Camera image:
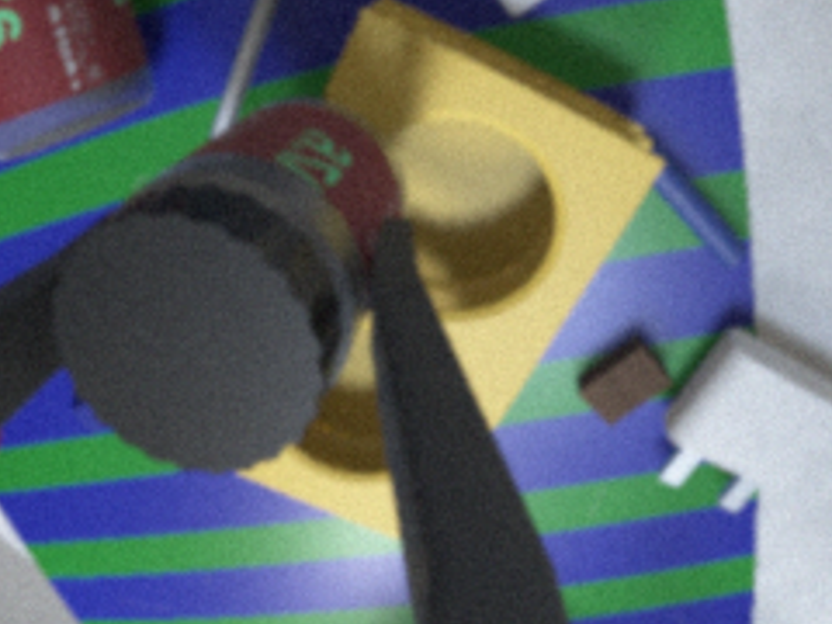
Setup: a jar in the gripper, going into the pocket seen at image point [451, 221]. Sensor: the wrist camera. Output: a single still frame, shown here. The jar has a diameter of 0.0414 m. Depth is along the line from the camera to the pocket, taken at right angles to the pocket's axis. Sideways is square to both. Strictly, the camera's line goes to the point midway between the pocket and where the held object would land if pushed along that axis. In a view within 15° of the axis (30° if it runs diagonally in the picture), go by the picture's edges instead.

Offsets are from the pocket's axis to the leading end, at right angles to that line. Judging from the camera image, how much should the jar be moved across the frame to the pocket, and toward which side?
29.0 mm toward the right
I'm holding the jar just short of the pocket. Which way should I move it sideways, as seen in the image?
Right.
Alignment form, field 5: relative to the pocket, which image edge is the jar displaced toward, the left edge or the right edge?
Left edge
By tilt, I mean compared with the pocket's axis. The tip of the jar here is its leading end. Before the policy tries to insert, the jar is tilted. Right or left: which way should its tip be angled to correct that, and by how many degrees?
Left, 3 degrees
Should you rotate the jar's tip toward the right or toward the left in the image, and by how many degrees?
Toward the left, 3°
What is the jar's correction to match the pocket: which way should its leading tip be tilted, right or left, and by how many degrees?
Left, 3 degrees
